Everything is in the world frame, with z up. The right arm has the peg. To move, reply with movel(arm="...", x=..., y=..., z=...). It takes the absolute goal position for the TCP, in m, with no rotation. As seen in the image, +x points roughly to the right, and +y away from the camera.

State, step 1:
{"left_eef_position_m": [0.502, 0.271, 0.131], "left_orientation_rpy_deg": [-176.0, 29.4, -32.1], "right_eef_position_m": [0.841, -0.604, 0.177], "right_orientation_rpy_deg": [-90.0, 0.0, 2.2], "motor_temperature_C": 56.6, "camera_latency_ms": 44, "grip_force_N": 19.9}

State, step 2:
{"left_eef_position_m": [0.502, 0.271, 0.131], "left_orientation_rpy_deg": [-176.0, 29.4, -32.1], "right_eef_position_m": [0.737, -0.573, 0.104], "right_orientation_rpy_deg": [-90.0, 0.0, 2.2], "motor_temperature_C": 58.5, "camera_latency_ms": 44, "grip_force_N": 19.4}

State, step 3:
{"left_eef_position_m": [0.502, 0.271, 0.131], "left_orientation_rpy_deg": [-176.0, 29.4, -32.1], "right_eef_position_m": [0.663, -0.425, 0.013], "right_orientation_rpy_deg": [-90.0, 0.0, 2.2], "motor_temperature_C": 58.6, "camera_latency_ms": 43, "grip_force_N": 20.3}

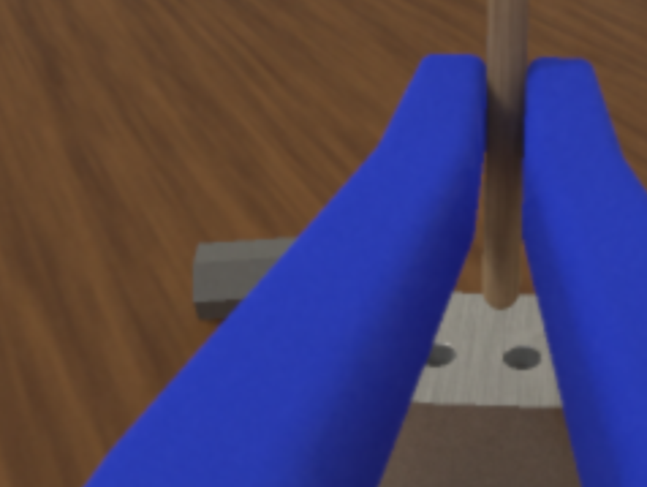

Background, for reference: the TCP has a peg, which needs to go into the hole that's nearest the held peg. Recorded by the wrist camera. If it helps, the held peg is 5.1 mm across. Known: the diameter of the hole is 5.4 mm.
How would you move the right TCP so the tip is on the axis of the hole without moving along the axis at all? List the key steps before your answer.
Now at [0.663, -0.425, 0.013]
Move by [0.003, 0.000, 0.000]
x: 0.663 + 0.003 = 0.666
y: -0.425 + 0.000 = -0.425
z: 0.013 + 0.000 = 0.013
Answer: movel(arm="right", x=0.666, y=-0.425, z=0.013)
